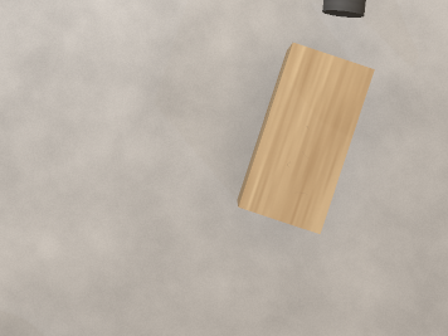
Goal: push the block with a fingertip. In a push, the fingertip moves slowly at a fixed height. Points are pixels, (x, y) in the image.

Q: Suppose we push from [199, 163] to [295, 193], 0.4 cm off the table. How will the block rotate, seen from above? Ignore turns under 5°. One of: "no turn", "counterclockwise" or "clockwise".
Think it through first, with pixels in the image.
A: In the image, it goes mostly right.
The center of mass is at [302, 138].
The push's line passes below the center of mass.
Pushing right, below the center of mass, turns it counterclockwise.
Answer: counterclockwise
